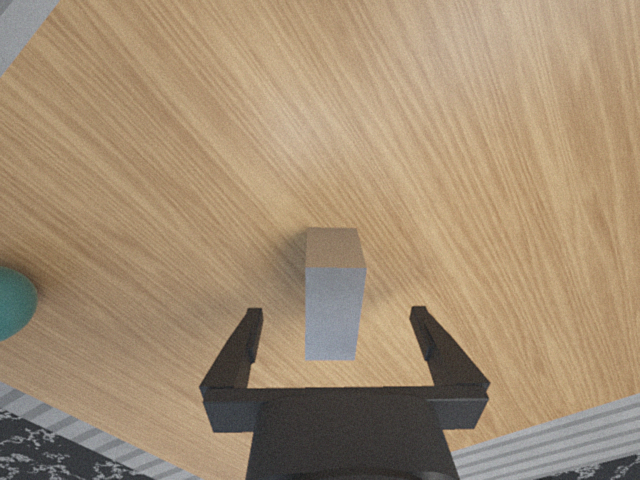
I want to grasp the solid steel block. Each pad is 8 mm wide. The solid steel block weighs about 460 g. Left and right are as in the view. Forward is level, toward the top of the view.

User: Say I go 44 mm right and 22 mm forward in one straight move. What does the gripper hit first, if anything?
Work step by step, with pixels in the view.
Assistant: Path of the gripper's tip: (336, 313) to (425, 280)
Height above the table: 23 mm to 23 mm
After 27 mm, a finger hits the solid steel block at (306, 322).
Answer: The solid steel block
